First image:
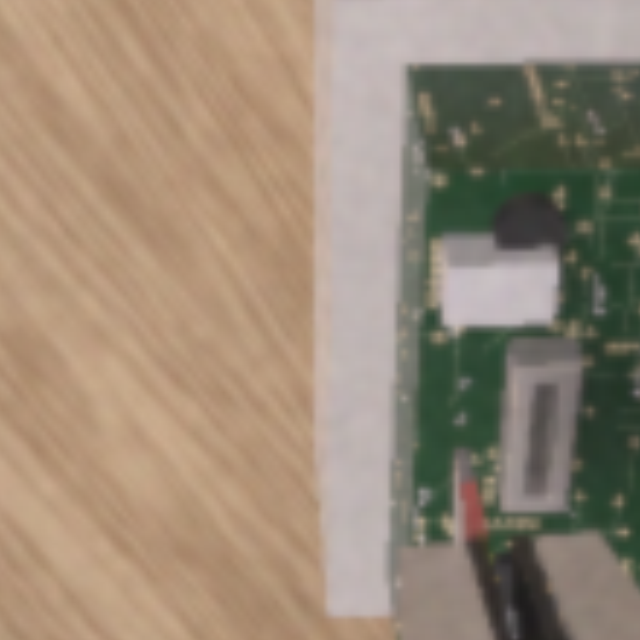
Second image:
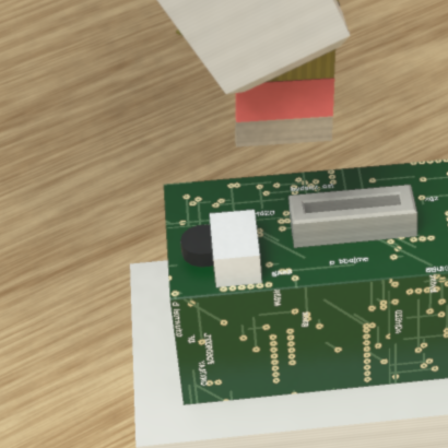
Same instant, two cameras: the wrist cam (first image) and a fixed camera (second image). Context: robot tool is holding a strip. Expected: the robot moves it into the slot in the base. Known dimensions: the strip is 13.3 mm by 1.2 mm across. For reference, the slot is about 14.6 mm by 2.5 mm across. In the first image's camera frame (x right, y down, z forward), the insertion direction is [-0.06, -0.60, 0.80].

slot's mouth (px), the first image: x=542, y=442
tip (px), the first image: x=460, y=504
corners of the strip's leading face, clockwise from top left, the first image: x=452, y=449, x=466, y=448, x=467, y=555, x=454, y=557
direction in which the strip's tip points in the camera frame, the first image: [-0.12, -0.66, 0.74]
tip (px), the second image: x=283, y=141
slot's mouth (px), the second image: x=352, y=202
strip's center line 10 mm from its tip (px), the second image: x=285, y=79
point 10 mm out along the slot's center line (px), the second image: x=351, y=150
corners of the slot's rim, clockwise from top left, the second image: x=303, y=201, x=399, y=193, x=401, y=203, x=305, y=212
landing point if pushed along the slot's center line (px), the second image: x=290, y=257
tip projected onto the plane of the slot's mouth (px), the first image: x=435, y=362
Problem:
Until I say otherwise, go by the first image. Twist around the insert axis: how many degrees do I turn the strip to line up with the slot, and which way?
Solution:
4°, clockwise
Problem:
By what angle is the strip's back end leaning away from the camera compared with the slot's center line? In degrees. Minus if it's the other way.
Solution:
5
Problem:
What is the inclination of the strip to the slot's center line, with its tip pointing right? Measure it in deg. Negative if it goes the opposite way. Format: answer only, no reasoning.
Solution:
-2
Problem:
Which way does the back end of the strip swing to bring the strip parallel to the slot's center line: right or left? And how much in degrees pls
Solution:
left, 2°
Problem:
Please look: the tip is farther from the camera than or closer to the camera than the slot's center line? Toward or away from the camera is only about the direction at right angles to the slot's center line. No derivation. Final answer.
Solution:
closer
